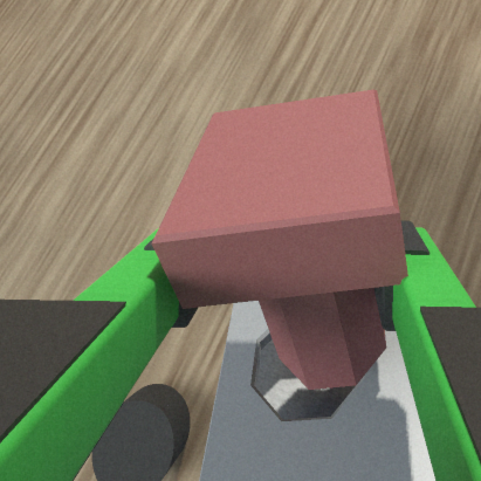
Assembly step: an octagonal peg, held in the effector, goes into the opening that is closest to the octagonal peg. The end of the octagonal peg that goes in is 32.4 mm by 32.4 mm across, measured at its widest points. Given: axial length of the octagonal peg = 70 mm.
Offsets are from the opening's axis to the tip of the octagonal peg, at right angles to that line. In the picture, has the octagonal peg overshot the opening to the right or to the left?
It has overshot to the right.
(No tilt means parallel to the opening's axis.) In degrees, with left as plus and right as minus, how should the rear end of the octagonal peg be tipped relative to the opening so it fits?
-6.5°
